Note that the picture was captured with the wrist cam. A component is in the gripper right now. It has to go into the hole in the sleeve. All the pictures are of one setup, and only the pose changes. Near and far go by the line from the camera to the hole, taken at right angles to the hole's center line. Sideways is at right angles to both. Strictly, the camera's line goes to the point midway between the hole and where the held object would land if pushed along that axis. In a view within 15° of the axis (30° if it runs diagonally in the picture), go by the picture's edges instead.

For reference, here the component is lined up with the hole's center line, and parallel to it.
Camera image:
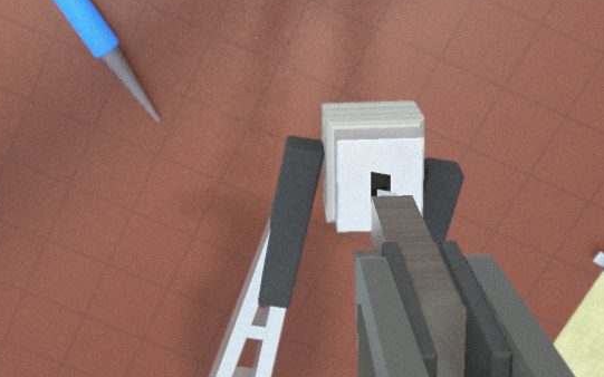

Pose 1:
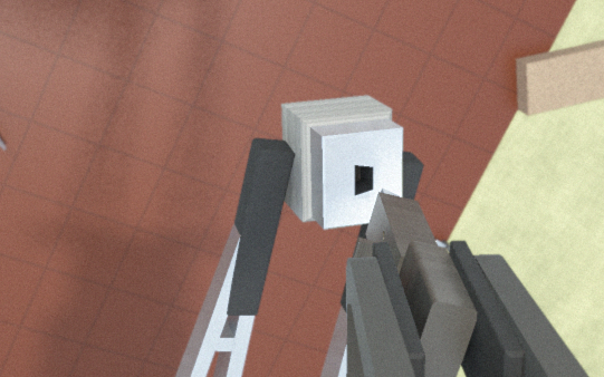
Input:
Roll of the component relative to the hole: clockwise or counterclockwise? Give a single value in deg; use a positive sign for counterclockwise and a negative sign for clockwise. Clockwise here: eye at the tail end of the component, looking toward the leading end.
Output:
-15.7
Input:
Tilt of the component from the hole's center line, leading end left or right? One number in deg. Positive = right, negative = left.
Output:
15.3
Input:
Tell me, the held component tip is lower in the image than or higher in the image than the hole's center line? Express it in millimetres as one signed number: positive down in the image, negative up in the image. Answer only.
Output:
1.2
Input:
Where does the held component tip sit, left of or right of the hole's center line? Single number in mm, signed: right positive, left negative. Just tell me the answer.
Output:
0.0
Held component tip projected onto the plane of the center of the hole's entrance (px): (363, 185)
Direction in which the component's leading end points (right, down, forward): [0.03, -0.28, 0.96]
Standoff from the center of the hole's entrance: 11.3 mm

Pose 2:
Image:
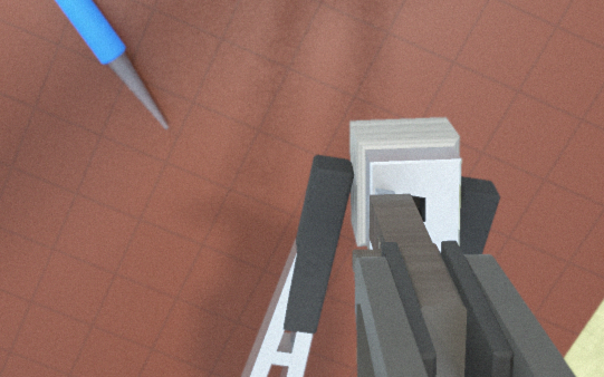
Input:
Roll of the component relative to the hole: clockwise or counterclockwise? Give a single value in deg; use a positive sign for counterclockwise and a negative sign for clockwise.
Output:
-0.4
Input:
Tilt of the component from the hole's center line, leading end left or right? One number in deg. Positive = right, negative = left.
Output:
-0.2
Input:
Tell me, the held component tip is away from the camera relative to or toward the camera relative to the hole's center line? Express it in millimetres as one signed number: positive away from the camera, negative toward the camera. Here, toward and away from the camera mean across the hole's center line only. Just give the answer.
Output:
-3.8
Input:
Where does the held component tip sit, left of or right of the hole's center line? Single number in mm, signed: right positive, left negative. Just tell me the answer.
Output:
-4.7
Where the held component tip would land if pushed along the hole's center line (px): (384, 201)
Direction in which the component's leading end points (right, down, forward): [0.02, -0.29, 0.96]
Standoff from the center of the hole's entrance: 0.2 mm

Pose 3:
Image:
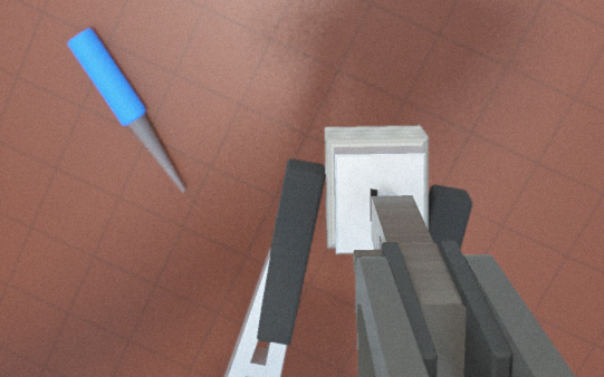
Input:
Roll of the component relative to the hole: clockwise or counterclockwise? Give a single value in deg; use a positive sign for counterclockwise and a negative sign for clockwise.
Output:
0.0
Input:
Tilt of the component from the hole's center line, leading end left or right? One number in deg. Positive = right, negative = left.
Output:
-3.1
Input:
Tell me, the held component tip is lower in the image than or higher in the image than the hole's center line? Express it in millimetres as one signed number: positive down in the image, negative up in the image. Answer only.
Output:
-0.5
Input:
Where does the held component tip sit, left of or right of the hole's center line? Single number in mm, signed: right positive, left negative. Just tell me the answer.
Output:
1.0
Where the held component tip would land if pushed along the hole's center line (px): (386, 202)
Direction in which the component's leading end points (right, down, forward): [0.03, -0.28, 0.96]
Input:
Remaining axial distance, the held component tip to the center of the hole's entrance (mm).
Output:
Unclear when looking along the axis: probably 0 to 12 mm. A look from the side would help.
